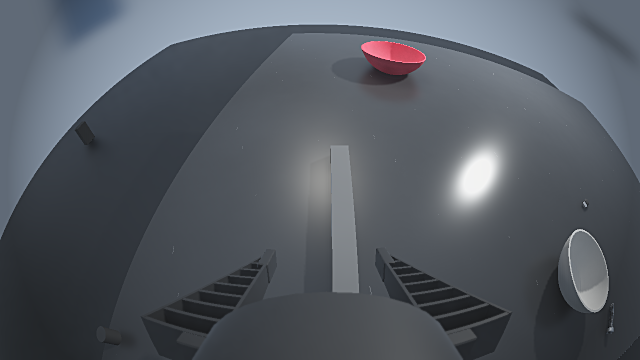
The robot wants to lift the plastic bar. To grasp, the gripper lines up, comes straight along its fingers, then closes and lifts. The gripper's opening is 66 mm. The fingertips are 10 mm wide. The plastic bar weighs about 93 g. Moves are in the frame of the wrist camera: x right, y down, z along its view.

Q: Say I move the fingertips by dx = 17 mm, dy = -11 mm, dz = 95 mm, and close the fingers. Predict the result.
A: It's held firmly, and lifts cleanly.

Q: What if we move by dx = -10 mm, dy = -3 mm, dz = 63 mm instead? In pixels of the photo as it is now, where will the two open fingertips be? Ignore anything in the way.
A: (278, 232) and (349, 232)

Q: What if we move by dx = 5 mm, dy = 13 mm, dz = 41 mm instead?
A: (291, 257) and (369, 255)

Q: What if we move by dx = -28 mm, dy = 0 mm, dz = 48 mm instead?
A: (255, 238) and (330, 239)

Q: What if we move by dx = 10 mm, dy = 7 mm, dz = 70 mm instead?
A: (300, 241) and (368, 240)
